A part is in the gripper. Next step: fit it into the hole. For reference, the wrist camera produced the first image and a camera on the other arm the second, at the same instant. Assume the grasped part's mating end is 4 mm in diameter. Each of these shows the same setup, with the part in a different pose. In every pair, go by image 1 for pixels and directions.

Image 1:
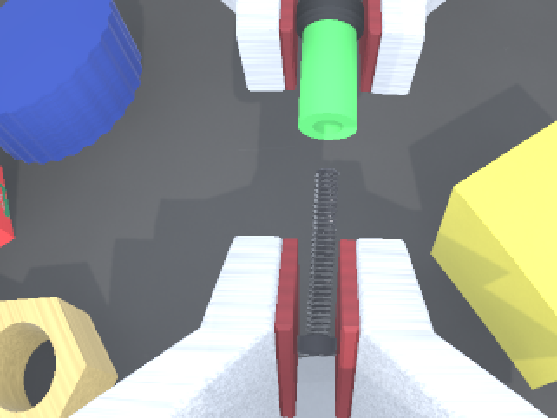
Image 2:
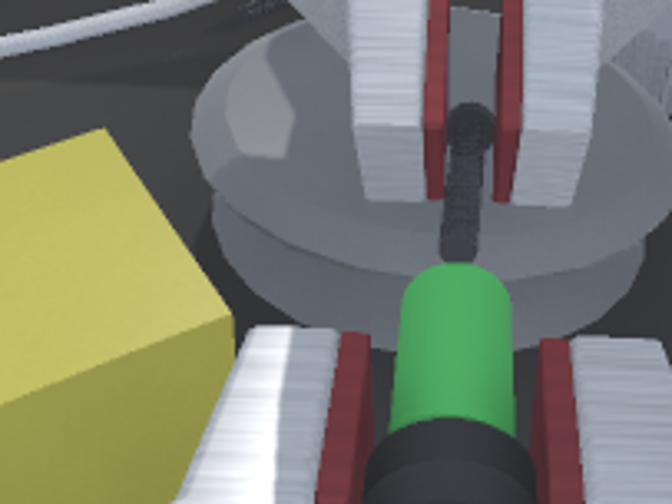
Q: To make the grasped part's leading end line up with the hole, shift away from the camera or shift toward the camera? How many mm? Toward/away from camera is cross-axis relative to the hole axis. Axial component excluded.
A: Away, 0.5 mm
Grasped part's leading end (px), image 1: (327, 172)
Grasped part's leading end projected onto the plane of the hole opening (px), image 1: (328, 125)

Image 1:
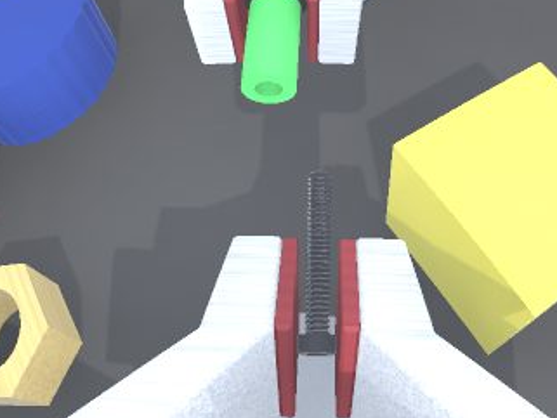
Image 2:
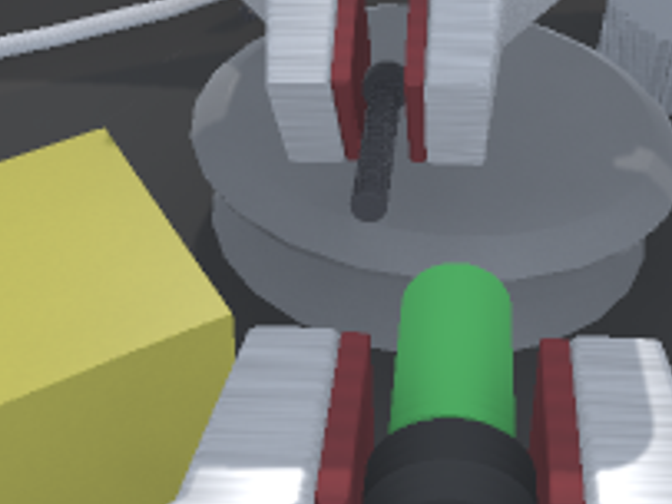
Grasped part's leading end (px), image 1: (319, 175)
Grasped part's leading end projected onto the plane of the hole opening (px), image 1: (322, 89)

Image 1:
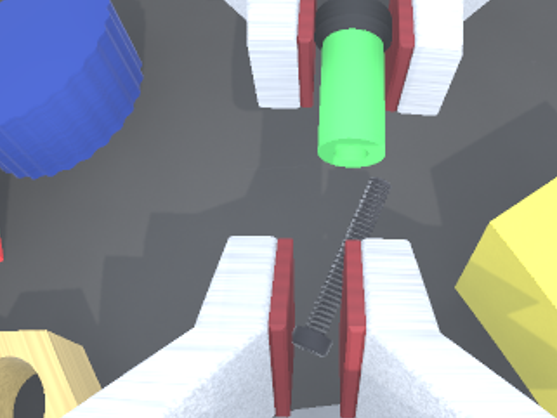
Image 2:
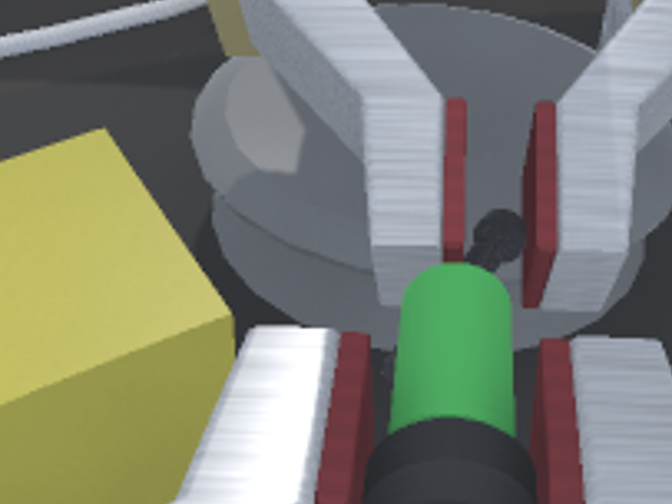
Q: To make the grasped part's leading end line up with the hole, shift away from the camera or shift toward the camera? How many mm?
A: Toward, 9.3 mm
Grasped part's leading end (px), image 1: (380, 182)
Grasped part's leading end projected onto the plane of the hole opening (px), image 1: (380, 178)

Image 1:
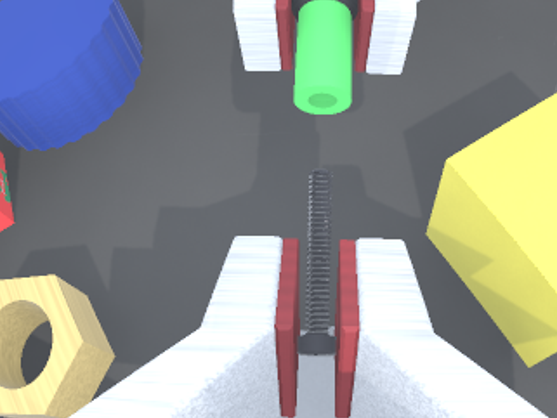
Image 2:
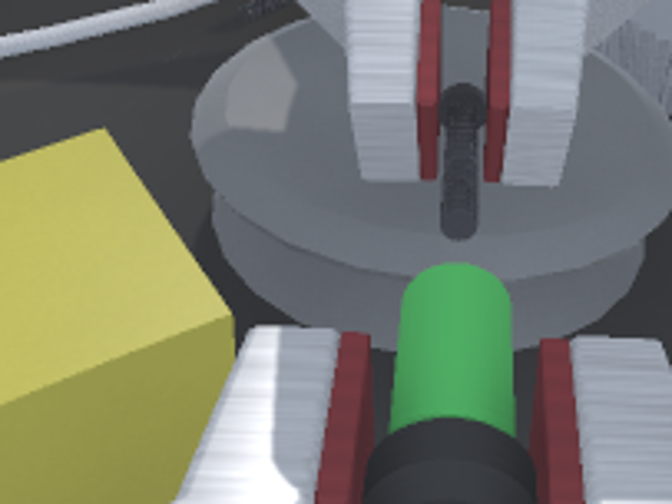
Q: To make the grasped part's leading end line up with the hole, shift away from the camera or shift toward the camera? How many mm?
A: 0.0 mm
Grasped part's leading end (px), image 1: (320, 173)
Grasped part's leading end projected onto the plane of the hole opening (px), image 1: (322, 100)

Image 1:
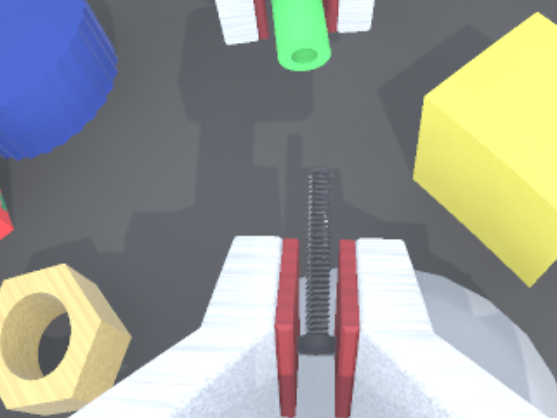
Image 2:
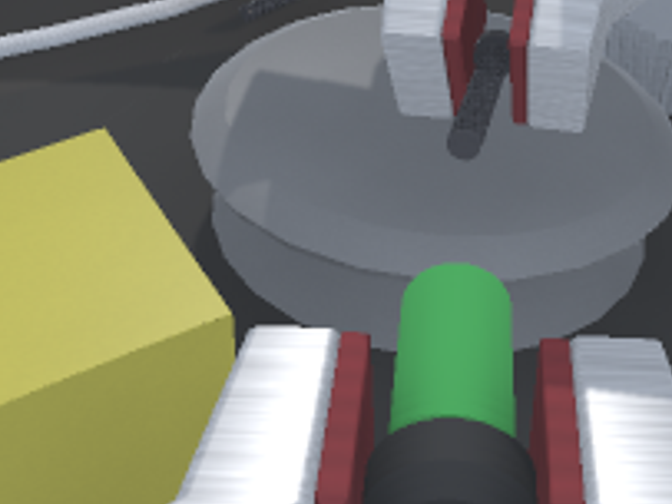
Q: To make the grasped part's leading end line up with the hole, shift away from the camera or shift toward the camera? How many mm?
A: Away, 3.0 mm
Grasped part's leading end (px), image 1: (320, 173)
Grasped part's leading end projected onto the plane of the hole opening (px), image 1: (303, 47)
